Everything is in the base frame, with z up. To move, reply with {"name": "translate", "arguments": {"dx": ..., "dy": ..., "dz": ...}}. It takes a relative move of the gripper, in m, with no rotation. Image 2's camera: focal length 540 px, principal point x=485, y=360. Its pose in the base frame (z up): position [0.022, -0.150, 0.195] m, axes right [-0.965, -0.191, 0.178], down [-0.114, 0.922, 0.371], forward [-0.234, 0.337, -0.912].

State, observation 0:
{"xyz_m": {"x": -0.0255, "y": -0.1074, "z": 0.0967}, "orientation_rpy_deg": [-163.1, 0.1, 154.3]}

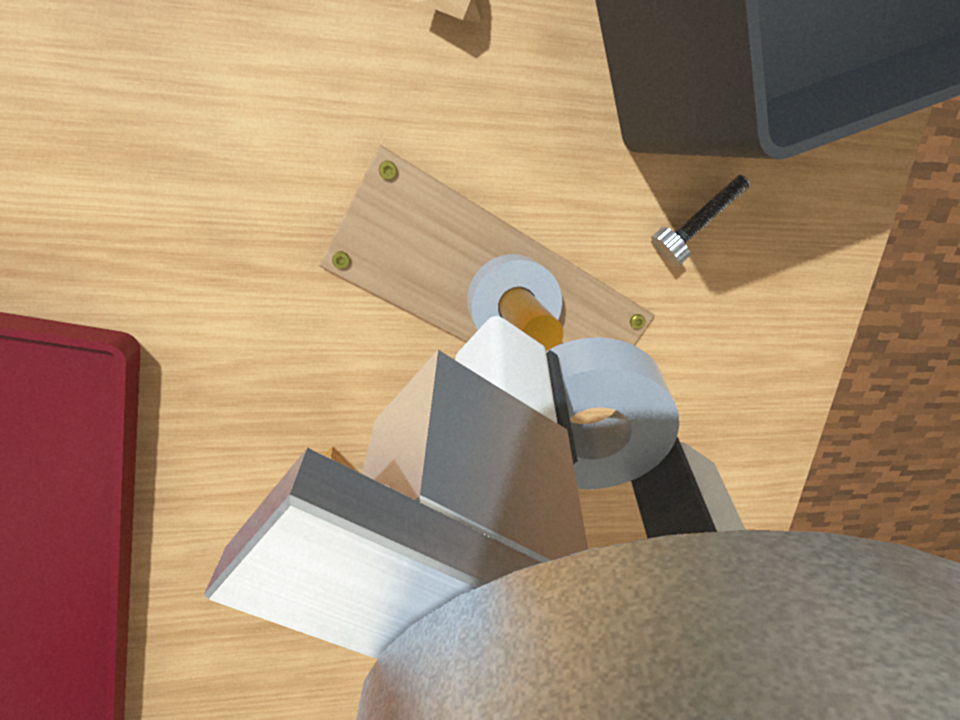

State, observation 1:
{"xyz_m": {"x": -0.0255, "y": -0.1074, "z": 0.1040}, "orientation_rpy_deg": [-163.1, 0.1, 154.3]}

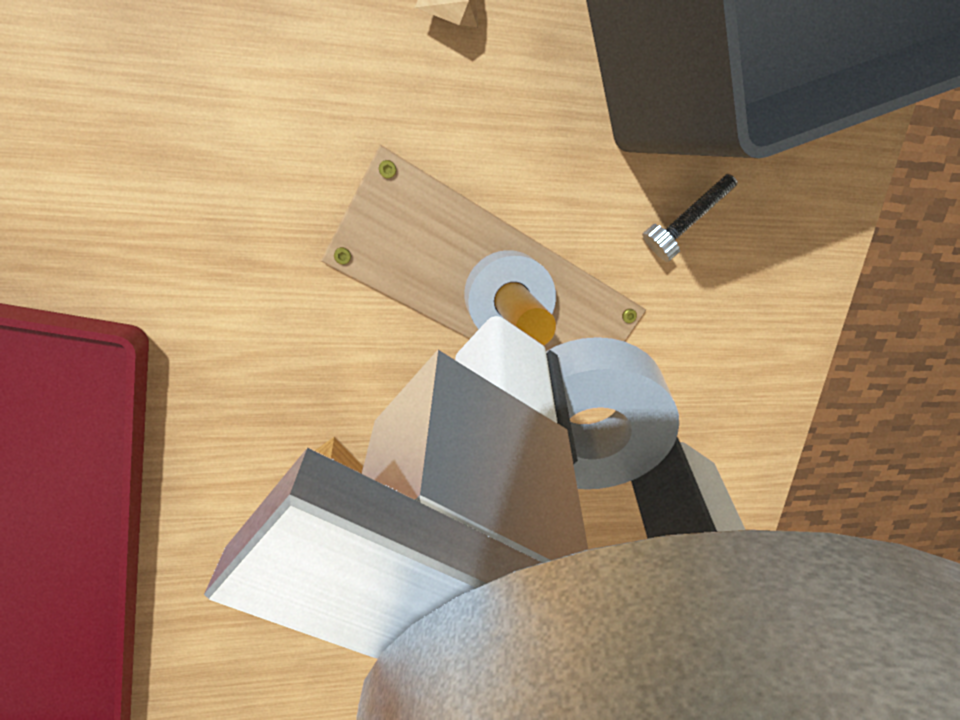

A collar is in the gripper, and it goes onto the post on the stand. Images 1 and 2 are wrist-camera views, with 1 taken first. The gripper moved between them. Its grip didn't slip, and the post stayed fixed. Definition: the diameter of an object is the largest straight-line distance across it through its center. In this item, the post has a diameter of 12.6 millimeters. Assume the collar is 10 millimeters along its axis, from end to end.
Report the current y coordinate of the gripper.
-0.1074 m
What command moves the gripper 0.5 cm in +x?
{"name": "translate", "arguments": {"dx": 0.0050, "dy": 0.0000, "dz": 0.0000}}
